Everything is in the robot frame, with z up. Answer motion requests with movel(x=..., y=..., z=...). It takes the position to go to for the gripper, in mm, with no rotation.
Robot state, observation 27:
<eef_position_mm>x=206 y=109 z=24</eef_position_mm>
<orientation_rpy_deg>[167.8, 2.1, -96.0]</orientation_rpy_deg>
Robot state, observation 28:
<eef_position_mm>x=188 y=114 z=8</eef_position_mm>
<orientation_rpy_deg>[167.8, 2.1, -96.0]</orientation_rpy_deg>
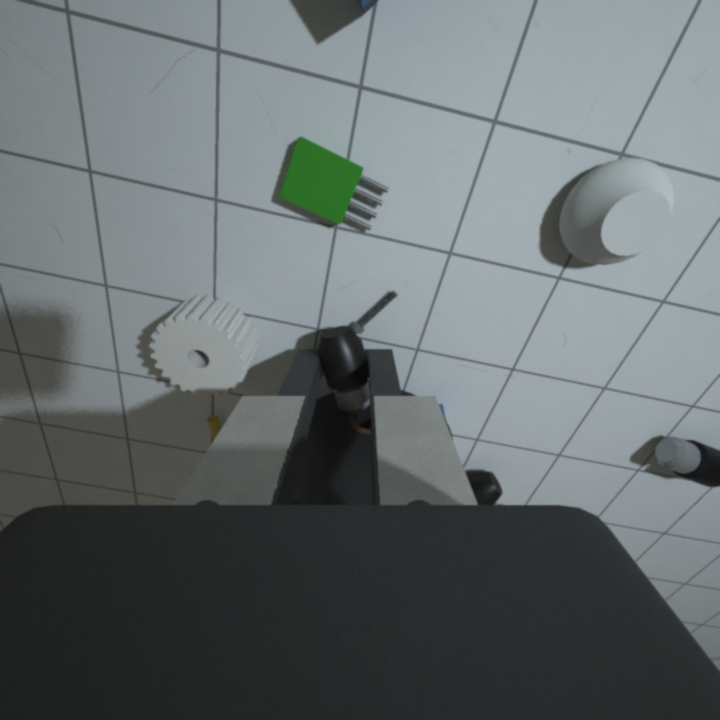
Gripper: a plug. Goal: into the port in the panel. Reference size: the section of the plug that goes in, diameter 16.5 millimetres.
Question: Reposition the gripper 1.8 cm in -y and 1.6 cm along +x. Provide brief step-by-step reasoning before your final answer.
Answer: Now at x=188 y=114 z=8
Move by x=16 y=-18 z=0
x: 188 + 16 = 204
y: 114 - 18 = 96
z: 8 + 0 = 8
=> movel(x=204, y=96, z=8)
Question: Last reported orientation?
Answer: [167.8, 2.1, -96.0]
